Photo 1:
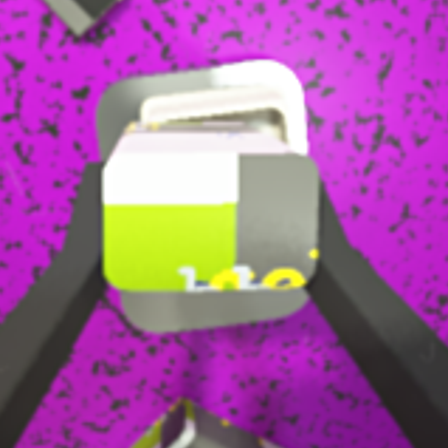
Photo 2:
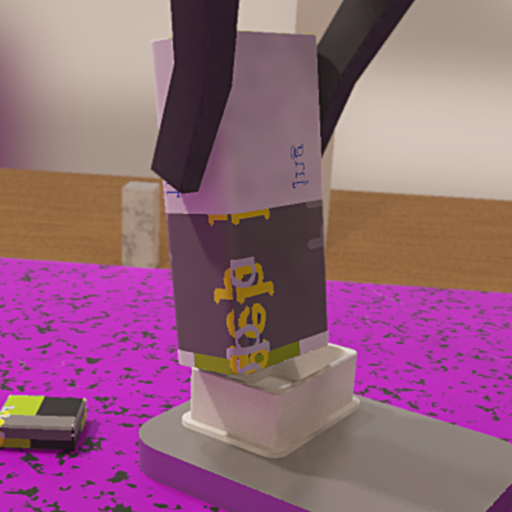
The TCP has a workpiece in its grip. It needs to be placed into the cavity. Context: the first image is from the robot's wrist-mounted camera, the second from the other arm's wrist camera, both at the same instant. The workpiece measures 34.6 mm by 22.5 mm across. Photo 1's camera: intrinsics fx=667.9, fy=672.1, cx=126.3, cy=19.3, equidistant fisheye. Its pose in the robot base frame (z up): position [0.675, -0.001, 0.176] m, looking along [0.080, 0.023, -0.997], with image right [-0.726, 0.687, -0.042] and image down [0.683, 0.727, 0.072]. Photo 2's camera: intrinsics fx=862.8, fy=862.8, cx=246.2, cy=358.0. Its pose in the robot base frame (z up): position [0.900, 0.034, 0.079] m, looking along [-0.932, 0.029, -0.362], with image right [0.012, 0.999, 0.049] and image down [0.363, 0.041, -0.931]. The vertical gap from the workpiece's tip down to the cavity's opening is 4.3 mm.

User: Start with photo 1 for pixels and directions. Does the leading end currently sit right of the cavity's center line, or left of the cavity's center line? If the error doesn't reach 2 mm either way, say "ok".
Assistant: Left

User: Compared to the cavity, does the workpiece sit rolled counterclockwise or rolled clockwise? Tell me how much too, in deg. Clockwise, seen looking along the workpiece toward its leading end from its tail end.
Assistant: Clockwise, 7°

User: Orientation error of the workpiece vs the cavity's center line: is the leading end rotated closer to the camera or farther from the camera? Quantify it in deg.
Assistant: Farther, 9°

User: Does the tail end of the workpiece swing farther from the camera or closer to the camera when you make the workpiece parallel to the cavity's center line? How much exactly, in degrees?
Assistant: Farther, 9°
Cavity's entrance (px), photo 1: (223, 155)
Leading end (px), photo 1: (188, 164)
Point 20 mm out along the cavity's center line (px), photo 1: (232, 177)
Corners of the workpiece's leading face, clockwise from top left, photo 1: (123, 122), (252, 121), (251, 204), (123, 205)
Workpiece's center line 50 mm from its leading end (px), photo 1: (202, 198)
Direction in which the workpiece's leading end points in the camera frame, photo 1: [0.04, 0.08, 1.00]
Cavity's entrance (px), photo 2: (277, 358)
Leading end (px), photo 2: (255, 353)
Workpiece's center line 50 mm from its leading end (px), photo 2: (242, 143)
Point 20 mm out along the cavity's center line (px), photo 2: (282, 283)
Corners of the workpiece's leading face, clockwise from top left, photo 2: (172, 363), (267, 333), (334, 343), (241, 377)
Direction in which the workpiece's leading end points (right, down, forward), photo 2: [0.06, 0.96, 0.26]
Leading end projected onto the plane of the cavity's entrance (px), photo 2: (254, 369)
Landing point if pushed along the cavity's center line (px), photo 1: (187, 160)

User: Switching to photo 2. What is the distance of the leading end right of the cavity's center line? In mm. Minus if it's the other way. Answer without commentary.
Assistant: -5.6

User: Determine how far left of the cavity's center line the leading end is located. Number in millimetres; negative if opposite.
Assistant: 5.6
